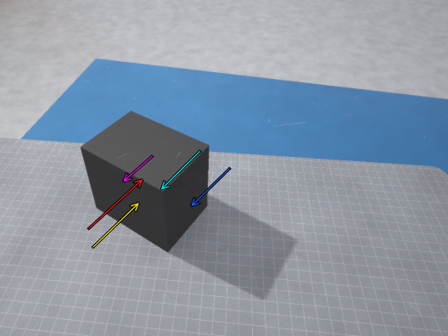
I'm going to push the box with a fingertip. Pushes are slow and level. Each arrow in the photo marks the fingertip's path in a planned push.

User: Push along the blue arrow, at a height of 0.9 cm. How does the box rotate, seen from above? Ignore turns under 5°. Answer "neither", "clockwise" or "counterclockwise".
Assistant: clockwise
